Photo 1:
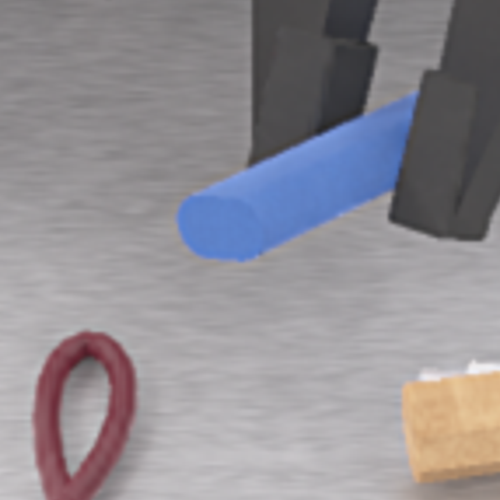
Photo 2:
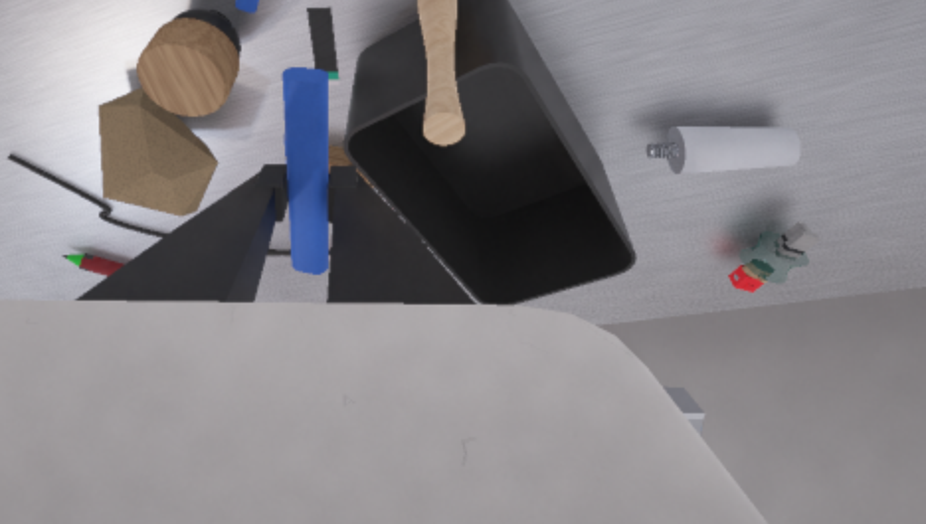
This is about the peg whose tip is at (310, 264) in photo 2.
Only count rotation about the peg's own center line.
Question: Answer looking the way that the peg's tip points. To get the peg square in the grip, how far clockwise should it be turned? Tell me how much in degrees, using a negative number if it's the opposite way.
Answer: -13
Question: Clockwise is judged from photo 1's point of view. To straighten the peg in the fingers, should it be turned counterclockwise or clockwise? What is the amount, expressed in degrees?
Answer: 13° clockwise
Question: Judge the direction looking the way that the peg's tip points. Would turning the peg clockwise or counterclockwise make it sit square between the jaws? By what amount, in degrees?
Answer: 13° counterclockwise
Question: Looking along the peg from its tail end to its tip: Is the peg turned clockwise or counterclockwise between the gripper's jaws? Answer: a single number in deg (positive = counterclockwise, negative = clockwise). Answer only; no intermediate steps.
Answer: -13
